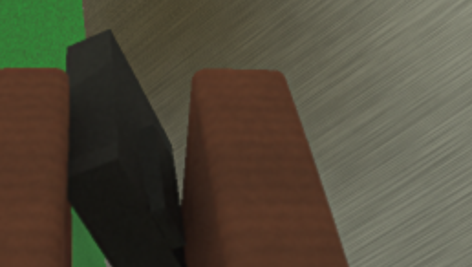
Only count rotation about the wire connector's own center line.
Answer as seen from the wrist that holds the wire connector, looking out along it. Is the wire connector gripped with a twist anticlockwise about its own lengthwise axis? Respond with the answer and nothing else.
yes
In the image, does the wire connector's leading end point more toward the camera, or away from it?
away
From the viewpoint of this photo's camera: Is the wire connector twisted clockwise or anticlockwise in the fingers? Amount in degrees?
25.7° anticlockwise
